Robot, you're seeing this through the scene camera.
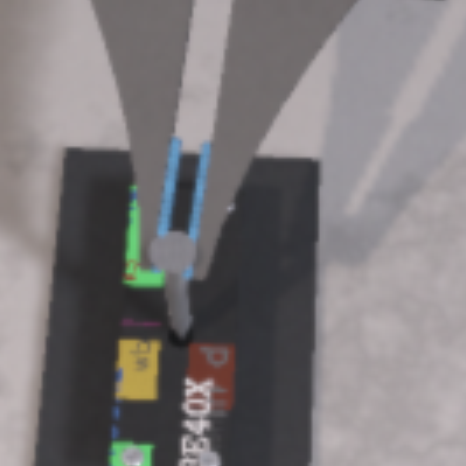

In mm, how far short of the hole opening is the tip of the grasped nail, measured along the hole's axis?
0.2 mm

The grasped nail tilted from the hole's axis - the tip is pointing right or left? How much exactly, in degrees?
Right, 3 degrees

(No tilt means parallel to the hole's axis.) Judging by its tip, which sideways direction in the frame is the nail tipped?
Right

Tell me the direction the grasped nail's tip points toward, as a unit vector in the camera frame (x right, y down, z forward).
[0.06, 0.56, 0.83]

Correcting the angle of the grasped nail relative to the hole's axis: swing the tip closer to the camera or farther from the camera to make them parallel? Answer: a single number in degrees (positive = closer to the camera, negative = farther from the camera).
-1

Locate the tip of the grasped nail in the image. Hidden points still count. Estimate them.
x=181, y=336

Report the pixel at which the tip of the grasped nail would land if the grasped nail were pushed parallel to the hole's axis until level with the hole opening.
x=181, y=337

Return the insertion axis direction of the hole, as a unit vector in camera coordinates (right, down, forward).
[0.01, 0.55, 0.83]

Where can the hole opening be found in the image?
x=181, y=336
